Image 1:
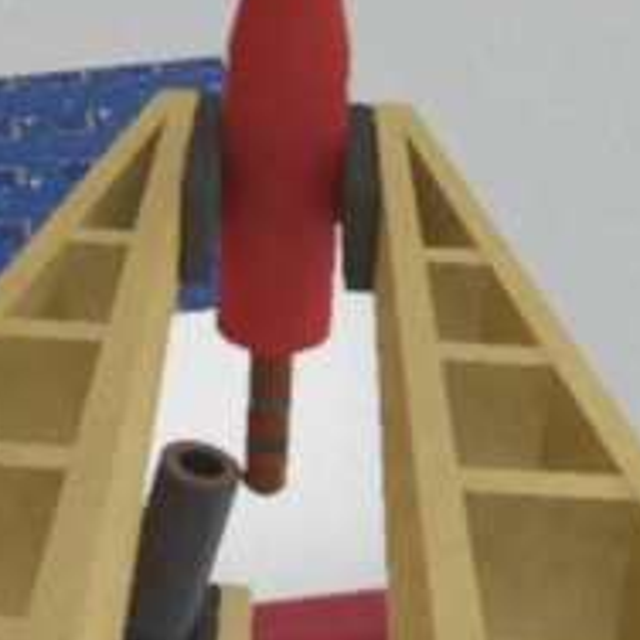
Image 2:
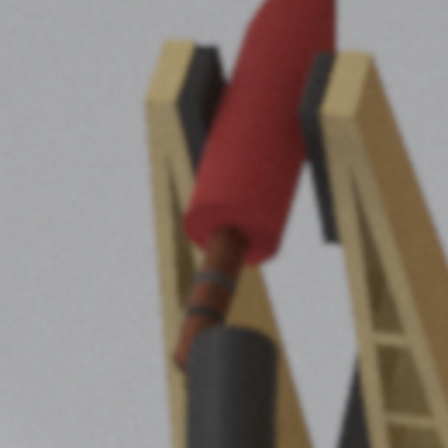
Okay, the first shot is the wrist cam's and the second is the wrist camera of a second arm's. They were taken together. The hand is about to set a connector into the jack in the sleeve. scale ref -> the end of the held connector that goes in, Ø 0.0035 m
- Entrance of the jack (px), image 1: [201, 463]
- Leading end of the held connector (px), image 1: [264, 488]
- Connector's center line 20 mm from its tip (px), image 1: [277, 254]
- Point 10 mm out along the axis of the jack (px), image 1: [233, 359]
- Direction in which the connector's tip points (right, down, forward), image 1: [-0.06, 0.92, 0.38]
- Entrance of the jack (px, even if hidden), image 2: [234, 351]
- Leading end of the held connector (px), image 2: [190, 369]
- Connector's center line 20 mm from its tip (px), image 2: [248, 179]
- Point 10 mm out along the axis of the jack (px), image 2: [237, 250]
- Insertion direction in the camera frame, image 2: [-0.03, 0.88, -0.48]
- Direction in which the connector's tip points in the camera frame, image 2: [-0.24, 0.87, -0.42]
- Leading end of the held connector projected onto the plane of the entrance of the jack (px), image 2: [188, 398]
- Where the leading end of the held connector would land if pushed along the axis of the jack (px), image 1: [254, 519]
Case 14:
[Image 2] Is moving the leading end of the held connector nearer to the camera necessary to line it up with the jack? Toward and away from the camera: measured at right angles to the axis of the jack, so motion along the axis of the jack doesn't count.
Yes
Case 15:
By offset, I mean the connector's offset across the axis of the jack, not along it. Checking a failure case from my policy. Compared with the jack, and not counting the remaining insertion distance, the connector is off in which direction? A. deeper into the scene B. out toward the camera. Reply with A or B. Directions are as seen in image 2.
A
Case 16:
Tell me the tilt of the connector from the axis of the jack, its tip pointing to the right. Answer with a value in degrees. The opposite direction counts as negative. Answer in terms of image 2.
-12
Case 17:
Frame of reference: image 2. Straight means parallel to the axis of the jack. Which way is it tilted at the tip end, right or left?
left
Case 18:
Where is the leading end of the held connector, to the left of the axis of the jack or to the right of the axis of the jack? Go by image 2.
Left
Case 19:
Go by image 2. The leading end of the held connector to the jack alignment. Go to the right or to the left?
Right
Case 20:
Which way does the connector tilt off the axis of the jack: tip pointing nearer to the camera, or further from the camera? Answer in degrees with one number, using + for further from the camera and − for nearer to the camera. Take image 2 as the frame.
3
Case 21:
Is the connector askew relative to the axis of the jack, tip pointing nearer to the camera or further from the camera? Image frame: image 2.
Further
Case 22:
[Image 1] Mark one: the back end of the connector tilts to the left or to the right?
left
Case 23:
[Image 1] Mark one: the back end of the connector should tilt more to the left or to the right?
right
